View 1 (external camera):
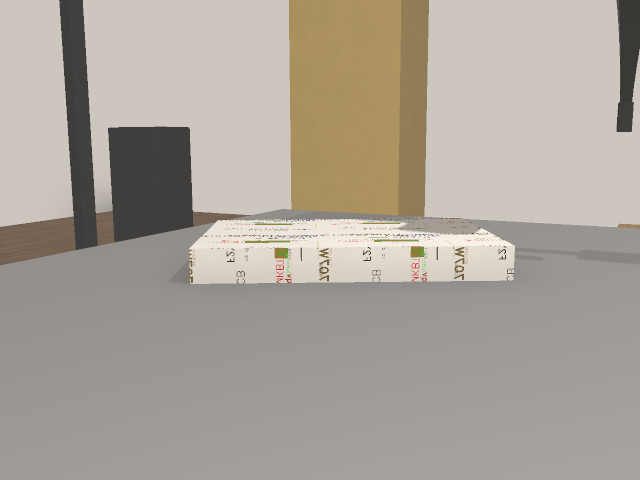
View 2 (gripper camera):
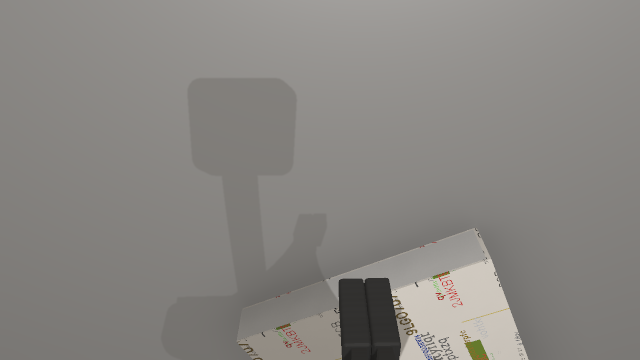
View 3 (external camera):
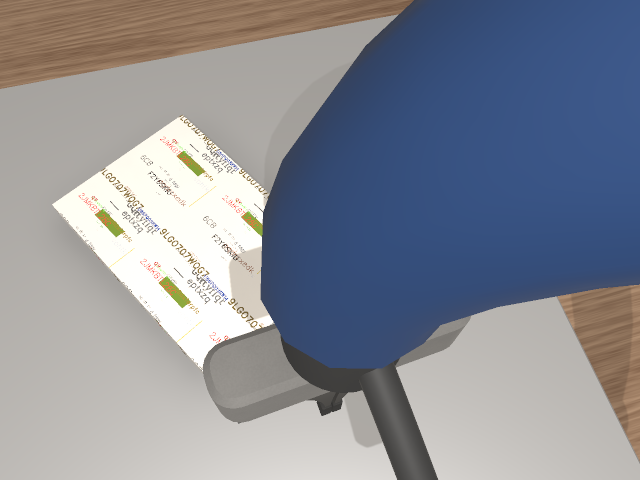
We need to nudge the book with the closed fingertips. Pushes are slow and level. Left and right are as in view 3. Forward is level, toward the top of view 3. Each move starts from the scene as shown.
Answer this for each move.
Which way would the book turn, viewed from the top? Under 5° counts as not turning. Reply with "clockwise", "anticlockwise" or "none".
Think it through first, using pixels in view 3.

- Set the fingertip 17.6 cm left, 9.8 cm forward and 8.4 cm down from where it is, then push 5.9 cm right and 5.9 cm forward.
Center of mass: [196, 238]
Path: [109, 304] to [189, 242]
Looking along the push, its line passes 0.1 cm left of the center of mass.
That leaves almost no lever to turn it.
Answer: none

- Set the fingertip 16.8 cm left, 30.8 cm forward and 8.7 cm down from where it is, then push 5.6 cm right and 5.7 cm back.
Center of mass: [196, 238]
Path: [153, 106] to [204, 154]
Looking along the push, its line passes 6.3 cm left of the center of mass.
Pushing on the left turns it clockwise.
Answer: clockwise

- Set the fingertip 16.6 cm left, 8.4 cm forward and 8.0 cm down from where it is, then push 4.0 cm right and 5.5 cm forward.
Center of mass: [196, 238]
Path: [118, 319] to [175, 258]
Looking along the push, its line passes 0.1 cm right of the center of mass.
That leaves almost no lever to turn it.
Answer: none

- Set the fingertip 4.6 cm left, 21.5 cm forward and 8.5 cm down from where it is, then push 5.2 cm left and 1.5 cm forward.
Center of mass: [196, 238]
Path: [273, 186] to [217, 172]
Looking along the push, its line passes 7.0 cm right of the center of mass.
Pushing on the right turns it counterclockwise.
Answer: anticlockwise

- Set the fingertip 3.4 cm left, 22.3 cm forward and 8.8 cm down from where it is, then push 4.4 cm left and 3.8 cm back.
Center of mass: [196, 238]
Path: [287, 180] to [236, 215]
Looking along the push, its line passes 0.2 cm left of the center of mass.
That leaves almost no lever to turn it.
Answer: none

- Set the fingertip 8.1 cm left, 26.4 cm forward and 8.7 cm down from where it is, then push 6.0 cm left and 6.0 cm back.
Center of mass: [196, 238]
Path: [238, 144] to [168, 196]
Looking along the push, its line passes 5.2 cm right of the center of mass.
Pushing on the right turns it counterclockwise.
Answer: anticlockwise

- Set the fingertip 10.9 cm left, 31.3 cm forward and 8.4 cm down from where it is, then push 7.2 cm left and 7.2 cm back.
Center of mass: [196, 238]
Path: [213, 101] to [129, 160]
Looking along the push, its line passes 10.7 cm right of the center of mass.
Pushing on the right turns it counterclockwise.
Answer: anticlockwise

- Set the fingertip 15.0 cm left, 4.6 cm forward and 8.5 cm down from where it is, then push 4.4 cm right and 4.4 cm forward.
Center of mass: [196, 238]
Path: [133, 367] to [195, 314]
Looking along the push, its line passes 5.4 cm right of the center of mass.
Pushing on the right turns it counterclockwise.
Answer: anticlockwise
